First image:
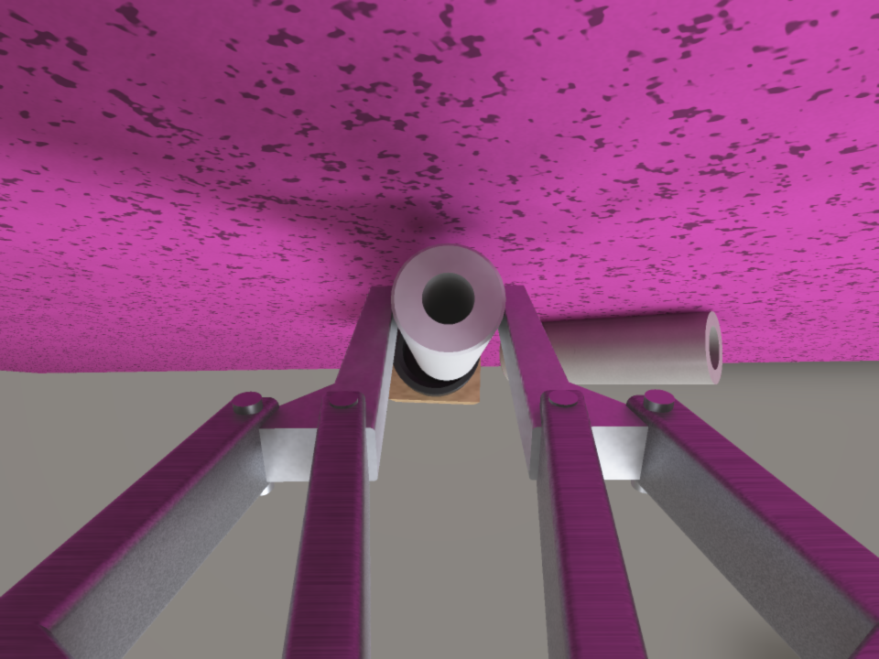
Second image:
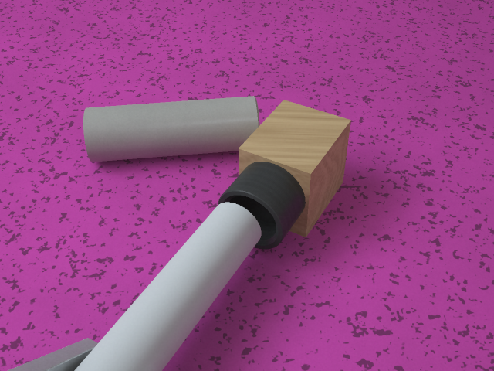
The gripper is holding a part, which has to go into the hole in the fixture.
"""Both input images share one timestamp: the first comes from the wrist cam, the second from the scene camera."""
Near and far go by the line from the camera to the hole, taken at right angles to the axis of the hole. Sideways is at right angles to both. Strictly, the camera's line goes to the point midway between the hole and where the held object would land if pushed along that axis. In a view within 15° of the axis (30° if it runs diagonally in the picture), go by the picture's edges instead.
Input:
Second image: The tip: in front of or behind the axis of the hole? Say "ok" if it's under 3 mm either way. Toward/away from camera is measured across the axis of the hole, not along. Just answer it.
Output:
ok
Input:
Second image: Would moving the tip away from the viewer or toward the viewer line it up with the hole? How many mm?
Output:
toward, 2.2 mm
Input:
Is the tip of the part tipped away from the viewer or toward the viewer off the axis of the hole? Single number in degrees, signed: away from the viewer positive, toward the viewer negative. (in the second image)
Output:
0.8
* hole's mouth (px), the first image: (435, 349)
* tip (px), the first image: (446, 347)
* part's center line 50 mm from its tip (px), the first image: (447, 330)
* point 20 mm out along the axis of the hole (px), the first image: (435, 343)
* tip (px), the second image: (237, 223)
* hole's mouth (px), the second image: (249, 220)
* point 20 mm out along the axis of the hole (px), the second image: (226, 250)
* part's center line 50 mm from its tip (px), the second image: (173, 303)
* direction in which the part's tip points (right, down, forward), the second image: [0.49, -0.58, 0.65]
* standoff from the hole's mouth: 3.7 mm
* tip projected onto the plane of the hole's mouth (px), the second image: (241, 218)
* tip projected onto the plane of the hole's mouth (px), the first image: (446, 348)
